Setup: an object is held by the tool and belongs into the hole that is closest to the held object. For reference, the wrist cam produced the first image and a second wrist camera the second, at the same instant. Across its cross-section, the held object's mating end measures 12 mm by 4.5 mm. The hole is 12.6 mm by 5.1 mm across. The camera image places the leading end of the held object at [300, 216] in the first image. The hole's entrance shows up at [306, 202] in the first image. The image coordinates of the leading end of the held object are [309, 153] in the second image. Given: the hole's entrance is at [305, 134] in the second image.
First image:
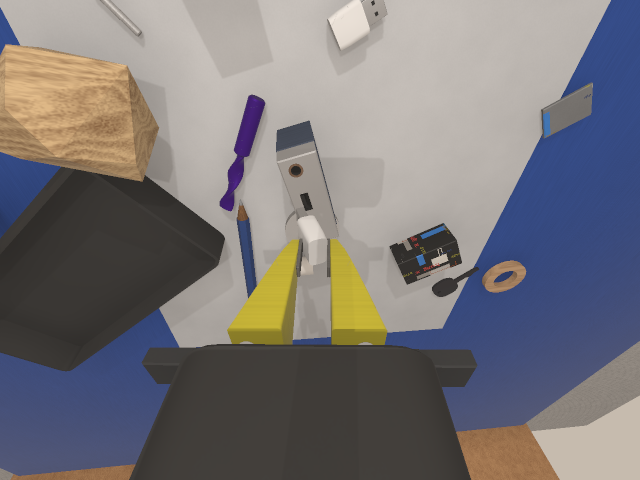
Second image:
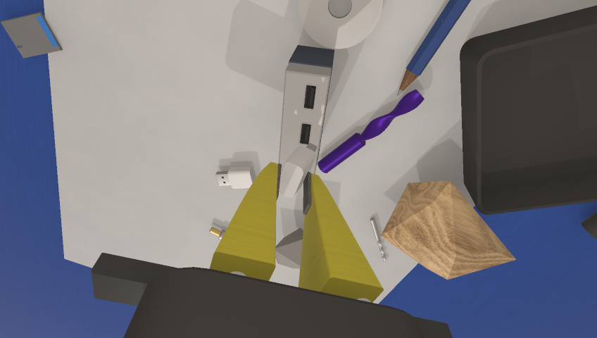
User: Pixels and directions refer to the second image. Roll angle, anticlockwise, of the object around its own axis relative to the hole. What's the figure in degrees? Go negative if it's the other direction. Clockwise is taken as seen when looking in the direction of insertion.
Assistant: -13
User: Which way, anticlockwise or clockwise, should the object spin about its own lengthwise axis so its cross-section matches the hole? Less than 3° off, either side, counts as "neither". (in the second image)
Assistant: anticlockwise
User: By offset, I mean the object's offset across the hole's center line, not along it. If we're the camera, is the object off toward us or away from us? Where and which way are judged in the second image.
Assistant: away from us
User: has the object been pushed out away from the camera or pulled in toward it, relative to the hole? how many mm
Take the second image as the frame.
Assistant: pushed out away from the camera, 1.9 mm
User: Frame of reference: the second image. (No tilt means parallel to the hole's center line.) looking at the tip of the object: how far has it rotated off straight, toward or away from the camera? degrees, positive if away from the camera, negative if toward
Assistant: +6°
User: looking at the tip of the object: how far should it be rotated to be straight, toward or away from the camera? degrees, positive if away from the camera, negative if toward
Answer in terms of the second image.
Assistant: -6°
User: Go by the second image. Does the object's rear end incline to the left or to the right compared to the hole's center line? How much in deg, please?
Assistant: 13° left
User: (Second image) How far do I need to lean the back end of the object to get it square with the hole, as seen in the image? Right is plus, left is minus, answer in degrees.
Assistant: 13°
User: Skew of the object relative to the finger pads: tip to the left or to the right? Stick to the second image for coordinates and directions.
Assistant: right
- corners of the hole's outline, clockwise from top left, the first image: [299, 194], [307, 192], [313, 209], [305, 211]
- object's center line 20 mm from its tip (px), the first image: [311, 238]
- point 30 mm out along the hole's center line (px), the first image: [310, 231]
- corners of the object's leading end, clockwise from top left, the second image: [309, 142], [317, 146], [309, 165], [301, 161]
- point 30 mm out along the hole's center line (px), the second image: [298, 162]
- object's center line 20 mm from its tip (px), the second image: [296, 169]
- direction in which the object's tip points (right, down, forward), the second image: [0.32, -0.41, 0.85]
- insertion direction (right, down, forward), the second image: [0.12, -0.55, 0.83]
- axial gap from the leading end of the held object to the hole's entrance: 16.8 mm
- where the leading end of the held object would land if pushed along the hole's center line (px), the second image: [312, 138]
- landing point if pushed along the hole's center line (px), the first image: [298, 200]
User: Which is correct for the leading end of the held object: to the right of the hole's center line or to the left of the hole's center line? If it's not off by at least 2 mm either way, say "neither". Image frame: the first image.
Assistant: left
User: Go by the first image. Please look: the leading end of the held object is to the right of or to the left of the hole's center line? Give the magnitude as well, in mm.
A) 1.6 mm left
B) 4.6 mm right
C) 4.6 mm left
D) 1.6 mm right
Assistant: C
